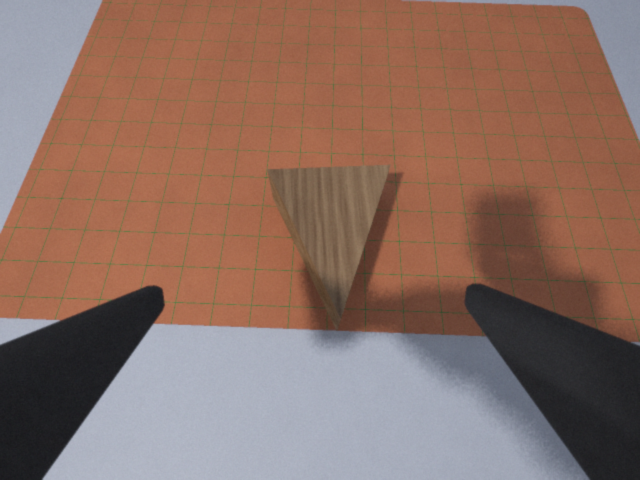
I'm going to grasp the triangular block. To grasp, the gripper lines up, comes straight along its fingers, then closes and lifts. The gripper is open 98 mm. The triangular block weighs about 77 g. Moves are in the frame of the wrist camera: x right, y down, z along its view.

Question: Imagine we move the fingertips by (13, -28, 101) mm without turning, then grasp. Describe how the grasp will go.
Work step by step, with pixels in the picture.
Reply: Open fingertips: (257, 223) and (419, 223)
Their height above the table: 25 mm
Way in: clear.
The fingers overlap it by 18 mm from their tips.
Width at the pads: 50 mm
Once gripped, the pads press on it about 20° from head-on.
Weight: about 77 g
Center of mass: (331, 225)
The pads can hold that.
Answer: It's held firmly, and lifts cleanly.
